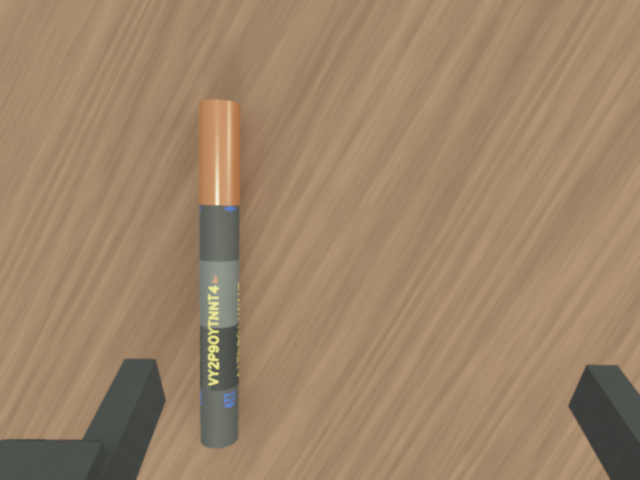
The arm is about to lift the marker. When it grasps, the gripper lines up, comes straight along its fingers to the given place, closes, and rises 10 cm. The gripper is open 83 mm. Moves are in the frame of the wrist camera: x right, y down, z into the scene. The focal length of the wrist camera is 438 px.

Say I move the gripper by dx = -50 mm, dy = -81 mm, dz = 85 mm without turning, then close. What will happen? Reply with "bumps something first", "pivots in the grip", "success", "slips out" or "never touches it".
success
